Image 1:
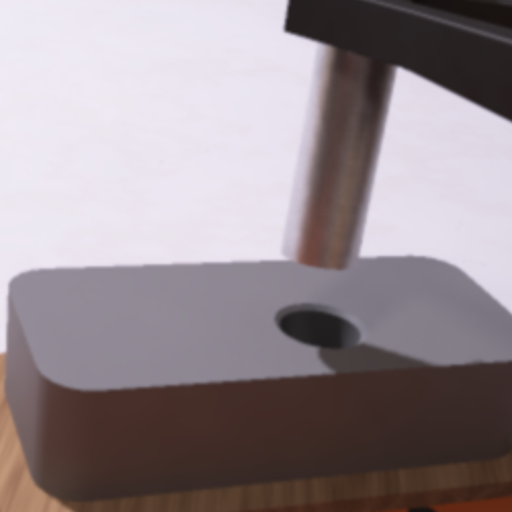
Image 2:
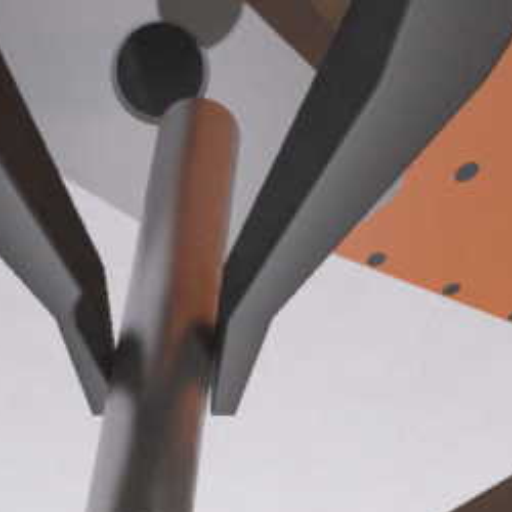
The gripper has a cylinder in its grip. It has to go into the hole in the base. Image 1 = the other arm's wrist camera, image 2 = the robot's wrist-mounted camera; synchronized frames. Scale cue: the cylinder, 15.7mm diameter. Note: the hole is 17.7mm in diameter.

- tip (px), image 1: (318, 257)
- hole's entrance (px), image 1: (320, 325)
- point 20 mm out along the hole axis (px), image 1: (337, 239)
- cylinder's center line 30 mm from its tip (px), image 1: (347, 107)
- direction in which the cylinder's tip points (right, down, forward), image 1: [-0.14, 0.92, 0.36]
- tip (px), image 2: (198, 138)
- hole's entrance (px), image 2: (160, 76)
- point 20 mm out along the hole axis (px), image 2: (159, 145)
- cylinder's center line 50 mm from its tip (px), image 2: (162, 370)
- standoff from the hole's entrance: 18.3 mm
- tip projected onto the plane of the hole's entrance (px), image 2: (196, 76)
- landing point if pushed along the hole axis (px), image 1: (303, 336)
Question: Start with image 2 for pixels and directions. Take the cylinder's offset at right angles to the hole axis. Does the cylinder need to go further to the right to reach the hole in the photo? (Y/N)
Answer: N
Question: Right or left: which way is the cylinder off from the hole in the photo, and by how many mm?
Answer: Right, 7.3 mm
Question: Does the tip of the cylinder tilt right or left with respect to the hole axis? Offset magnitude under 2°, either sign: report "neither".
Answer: right
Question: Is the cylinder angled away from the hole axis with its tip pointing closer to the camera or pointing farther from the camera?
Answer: closer
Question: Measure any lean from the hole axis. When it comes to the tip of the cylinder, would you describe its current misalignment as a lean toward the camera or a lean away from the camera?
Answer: Toward
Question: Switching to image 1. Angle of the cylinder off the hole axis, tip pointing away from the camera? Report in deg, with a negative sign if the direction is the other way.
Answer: -8.7
